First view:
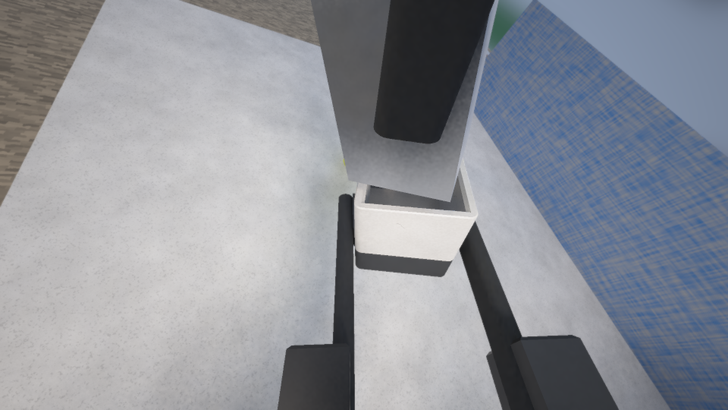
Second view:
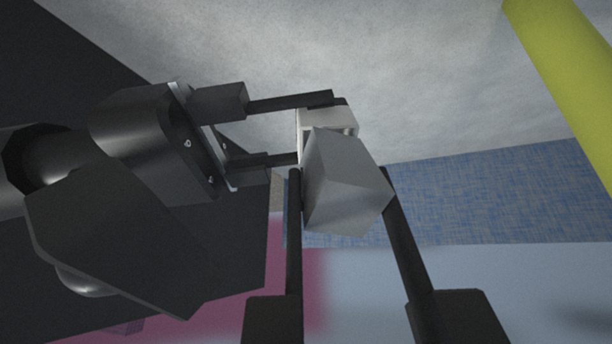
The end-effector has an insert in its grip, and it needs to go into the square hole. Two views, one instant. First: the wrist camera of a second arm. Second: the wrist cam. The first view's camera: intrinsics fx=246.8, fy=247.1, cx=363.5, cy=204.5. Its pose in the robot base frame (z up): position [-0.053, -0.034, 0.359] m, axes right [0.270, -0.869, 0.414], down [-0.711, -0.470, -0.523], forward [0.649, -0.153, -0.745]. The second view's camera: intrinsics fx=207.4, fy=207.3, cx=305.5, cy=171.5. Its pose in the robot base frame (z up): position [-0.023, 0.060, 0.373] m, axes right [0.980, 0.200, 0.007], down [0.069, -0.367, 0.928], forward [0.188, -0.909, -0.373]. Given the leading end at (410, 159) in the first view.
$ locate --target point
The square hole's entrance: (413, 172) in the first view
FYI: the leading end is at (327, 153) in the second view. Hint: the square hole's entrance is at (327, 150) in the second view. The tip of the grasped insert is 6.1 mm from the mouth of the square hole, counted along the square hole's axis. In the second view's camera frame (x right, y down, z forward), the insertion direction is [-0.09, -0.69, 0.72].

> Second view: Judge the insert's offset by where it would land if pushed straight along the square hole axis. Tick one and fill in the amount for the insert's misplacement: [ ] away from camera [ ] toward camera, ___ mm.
Toward camera, 2.1 mm
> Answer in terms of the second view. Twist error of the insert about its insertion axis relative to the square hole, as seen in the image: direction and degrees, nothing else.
clockwise 18°
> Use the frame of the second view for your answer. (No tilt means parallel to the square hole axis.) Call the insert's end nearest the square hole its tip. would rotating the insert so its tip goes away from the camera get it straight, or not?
no
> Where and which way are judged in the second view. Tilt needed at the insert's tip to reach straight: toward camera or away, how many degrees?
Toward, 7°
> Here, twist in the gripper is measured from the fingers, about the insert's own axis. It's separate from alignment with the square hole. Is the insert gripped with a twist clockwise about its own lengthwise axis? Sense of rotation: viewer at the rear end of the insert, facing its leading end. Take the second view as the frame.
Yes
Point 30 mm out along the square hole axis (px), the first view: (432, 82)
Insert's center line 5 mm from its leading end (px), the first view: (411, 146)
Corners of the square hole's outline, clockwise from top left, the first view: (372, 143), (452, 149), (467, 209), (364, 200)
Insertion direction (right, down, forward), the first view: [-0.02, 0.67, 0.74]
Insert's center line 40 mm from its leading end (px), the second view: (342, 197)
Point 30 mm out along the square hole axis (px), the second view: (336, 183)
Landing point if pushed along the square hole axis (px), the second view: (326, 148)
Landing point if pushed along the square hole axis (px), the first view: (407, 173)
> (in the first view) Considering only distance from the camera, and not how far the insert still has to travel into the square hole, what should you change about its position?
Move it farther from the camera
